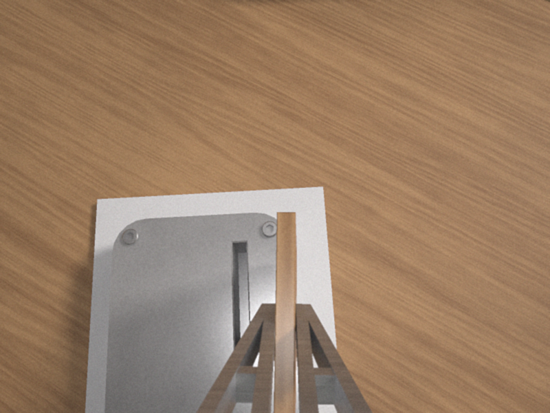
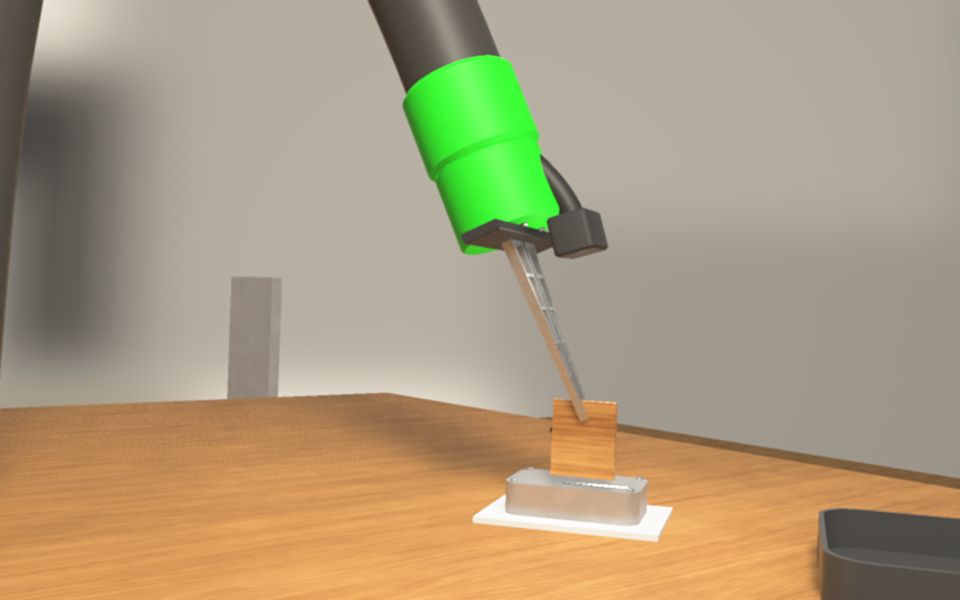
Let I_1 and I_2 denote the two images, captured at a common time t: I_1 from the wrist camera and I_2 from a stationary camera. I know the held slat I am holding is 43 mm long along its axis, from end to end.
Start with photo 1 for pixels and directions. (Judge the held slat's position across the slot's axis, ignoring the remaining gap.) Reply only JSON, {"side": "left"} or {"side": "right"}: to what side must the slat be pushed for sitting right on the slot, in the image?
{"side": "left"}
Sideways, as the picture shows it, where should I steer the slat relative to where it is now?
Further left
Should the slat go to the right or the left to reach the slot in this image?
The left
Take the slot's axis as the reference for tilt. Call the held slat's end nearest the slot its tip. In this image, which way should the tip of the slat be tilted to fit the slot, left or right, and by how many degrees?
Left, 2 degrees
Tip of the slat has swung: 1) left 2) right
2
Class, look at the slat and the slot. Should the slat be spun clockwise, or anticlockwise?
anticlockwise
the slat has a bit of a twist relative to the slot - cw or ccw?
cw
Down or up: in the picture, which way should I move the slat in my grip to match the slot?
up
